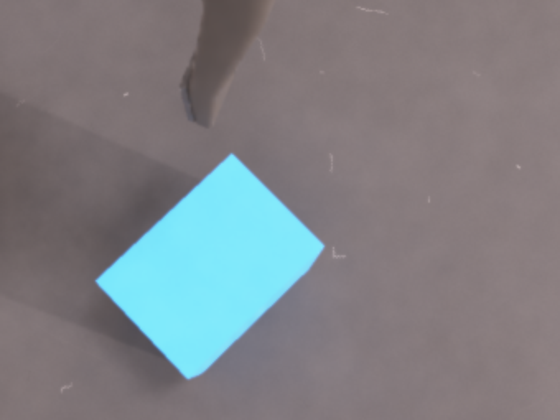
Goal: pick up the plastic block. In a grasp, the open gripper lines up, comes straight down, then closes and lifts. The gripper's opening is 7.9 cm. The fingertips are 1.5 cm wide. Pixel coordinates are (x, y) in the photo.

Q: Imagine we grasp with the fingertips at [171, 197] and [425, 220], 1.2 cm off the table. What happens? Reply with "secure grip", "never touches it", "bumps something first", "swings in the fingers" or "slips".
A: slips
